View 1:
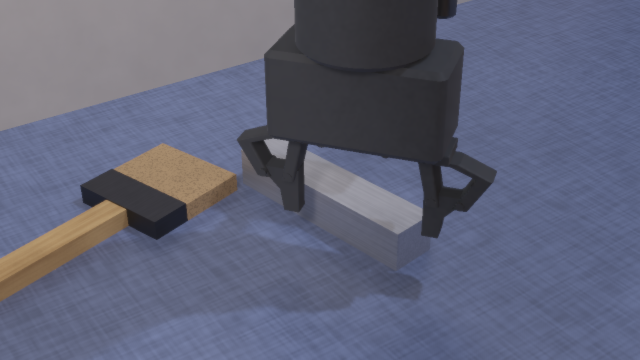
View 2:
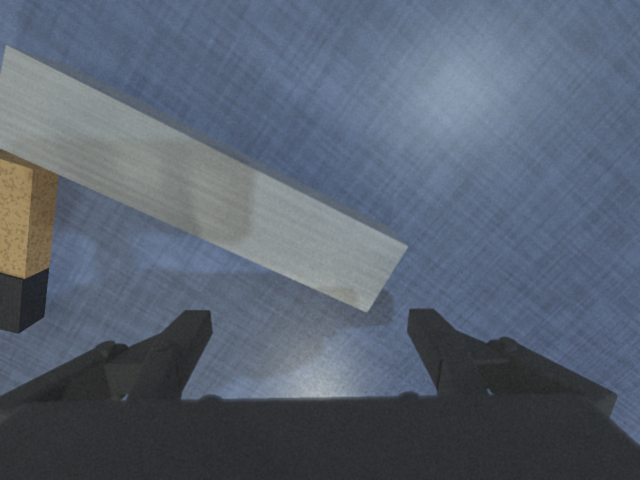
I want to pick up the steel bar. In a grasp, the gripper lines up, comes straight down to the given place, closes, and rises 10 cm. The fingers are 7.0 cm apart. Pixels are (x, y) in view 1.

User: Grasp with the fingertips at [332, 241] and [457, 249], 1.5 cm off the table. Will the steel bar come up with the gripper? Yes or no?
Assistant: No
